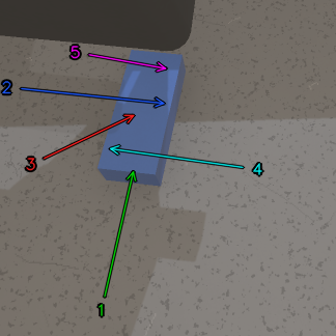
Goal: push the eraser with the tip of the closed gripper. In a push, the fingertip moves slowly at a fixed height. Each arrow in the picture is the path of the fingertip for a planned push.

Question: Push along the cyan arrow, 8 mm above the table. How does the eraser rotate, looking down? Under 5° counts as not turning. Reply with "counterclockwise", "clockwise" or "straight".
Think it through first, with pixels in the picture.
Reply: The push goes from (243, 167) to (110, 148).
In the picture, it goes mostly left.
The center of mass is at (145, 115).
The push's line passes below the center of mass.
Pushing left, below the center of mass, turns it clockwise.
Answer: clockwise
